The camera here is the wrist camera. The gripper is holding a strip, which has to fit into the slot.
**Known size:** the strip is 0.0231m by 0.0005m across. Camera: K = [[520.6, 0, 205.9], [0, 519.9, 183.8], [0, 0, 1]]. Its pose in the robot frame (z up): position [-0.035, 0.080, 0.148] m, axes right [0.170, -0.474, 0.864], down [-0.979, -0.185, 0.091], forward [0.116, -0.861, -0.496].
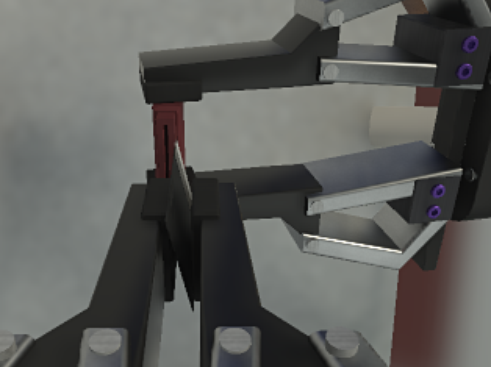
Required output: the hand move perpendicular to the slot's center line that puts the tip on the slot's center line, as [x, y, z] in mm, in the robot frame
[1.3, 4.1, -4.2]

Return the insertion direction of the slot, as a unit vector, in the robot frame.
[0.54, -0.68, -0.49]

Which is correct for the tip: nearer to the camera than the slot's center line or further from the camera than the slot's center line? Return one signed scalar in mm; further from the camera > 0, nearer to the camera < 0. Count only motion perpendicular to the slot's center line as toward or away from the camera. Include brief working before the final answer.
Tip at (186, 177), slot at (167, 165)
Gap along the axis ≈ 2.1 mm
Pushed straight in, it lands at (186, 174)
Its miss has a component of 6.7 px further from the camera
Scale that way ≈ 3.19 px/mm
Offset = 6.7 / 3.19 = 2.1 mm
Final answer: 2.1

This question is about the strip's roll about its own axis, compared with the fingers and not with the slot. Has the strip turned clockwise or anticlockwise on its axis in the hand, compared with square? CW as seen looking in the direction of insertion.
Anticlockwise

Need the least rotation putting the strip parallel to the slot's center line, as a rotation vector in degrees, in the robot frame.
[0, 0, 0]

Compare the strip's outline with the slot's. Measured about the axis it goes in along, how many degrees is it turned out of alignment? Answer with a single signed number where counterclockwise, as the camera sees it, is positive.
+12 degrees

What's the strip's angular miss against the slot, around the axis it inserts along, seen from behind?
12 degrees counterclockwise

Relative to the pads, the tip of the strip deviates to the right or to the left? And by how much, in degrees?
0 deg

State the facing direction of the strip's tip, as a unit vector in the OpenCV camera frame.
[-0.01, -0.45, 0.89]

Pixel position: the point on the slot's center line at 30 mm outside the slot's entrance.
(159, 219)

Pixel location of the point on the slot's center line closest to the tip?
(166, 168)
